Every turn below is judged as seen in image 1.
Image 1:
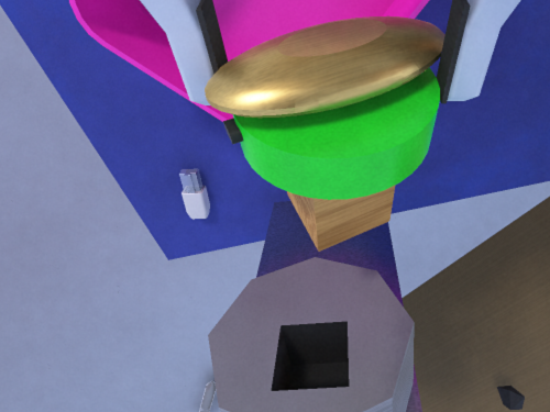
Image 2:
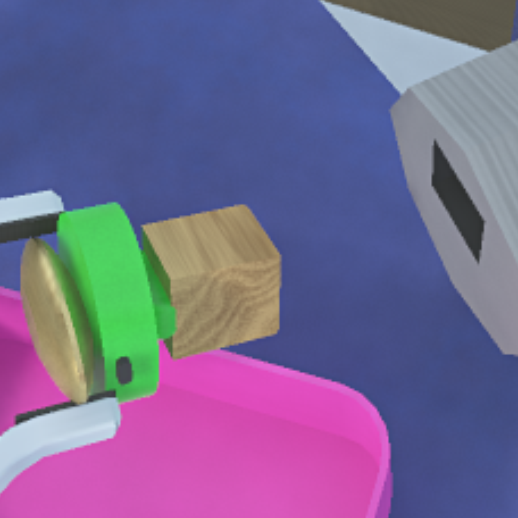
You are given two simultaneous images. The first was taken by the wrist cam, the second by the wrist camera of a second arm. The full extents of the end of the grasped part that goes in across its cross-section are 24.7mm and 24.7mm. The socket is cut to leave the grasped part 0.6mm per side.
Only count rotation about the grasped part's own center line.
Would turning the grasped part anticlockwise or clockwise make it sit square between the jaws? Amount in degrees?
26° clockwise
